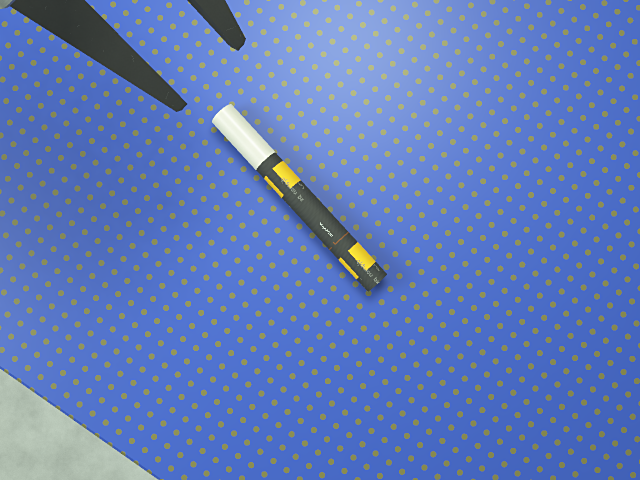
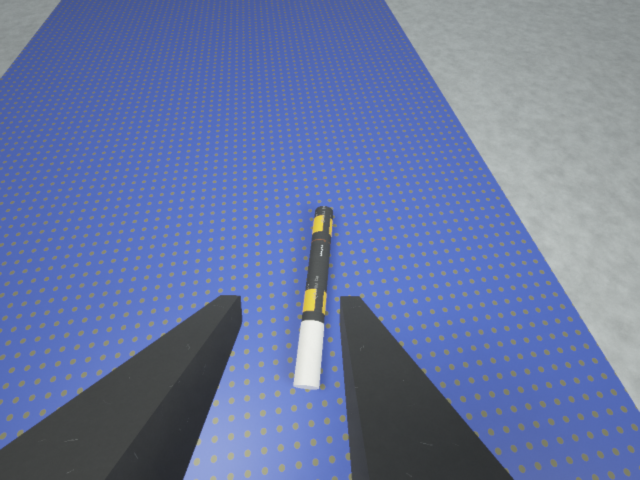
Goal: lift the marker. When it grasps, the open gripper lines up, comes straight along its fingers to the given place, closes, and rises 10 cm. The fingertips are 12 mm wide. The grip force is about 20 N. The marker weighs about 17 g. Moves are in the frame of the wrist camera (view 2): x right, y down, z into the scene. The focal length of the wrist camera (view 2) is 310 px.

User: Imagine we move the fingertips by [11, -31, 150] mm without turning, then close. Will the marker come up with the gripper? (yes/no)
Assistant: yes

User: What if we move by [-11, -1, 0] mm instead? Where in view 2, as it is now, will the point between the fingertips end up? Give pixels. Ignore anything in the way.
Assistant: [257, 304]

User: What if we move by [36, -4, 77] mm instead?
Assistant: [364, 273]

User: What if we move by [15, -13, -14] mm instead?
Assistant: [336, 273]
